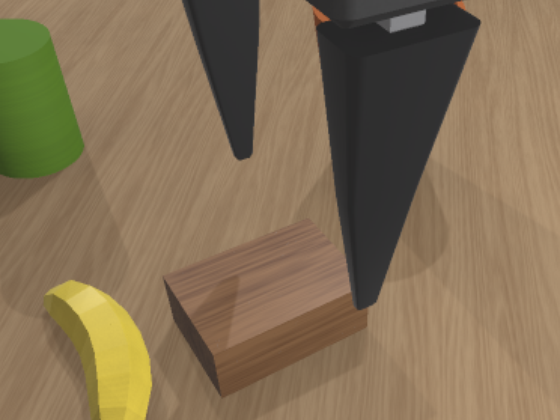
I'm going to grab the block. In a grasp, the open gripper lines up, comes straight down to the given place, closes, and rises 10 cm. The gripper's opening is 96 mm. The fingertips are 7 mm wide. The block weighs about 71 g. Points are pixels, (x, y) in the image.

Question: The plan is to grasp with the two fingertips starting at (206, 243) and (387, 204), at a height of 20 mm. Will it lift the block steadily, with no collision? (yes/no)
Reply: no
